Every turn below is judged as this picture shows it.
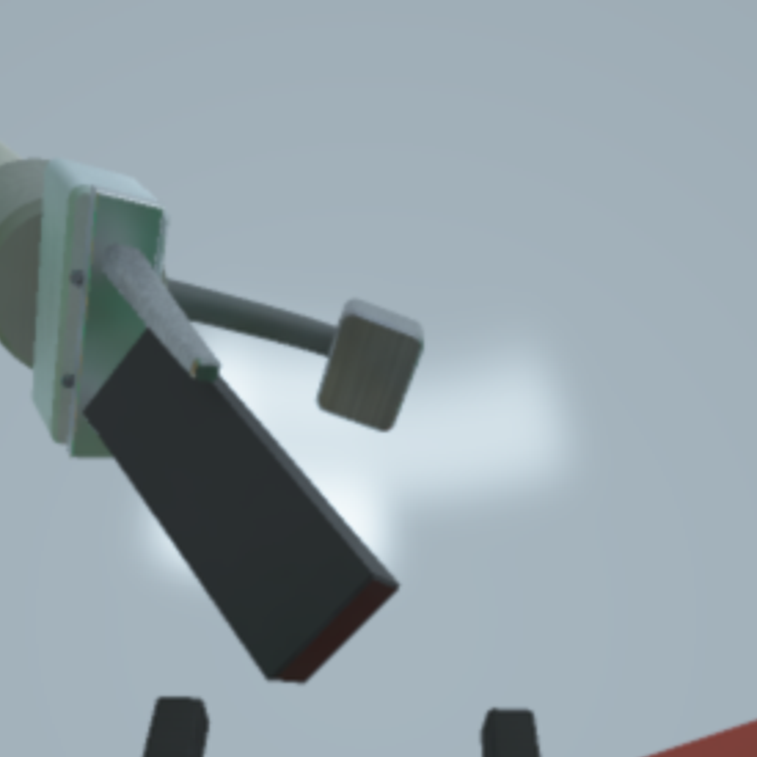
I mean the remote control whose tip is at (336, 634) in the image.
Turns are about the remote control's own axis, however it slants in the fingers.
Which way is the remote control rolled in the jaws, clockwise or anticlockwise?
clockwise
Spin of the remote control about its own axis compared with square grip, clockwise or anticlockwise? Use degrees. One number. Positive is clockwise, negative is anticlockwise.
+27.9
